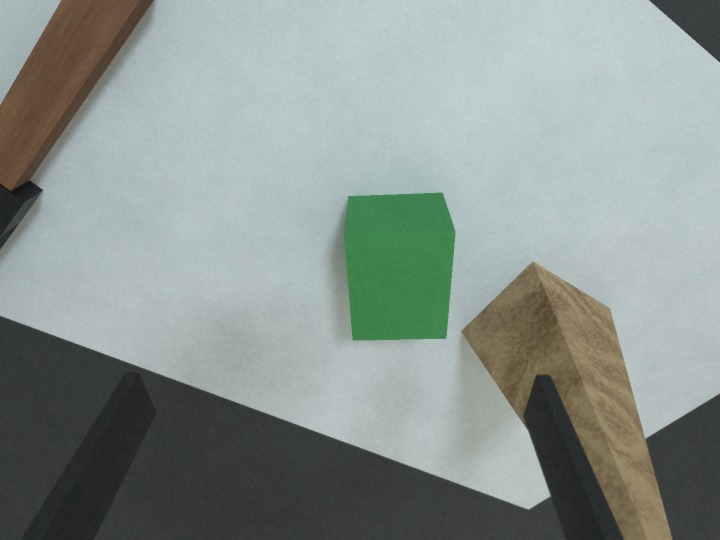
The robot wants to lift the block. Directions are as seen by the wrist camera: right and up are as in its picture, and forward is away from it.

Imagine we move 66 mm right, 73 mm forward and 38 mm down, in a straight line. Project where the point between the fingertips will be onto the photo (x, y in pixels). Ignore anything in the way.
[491, 429]

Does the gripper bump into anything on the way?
Yes
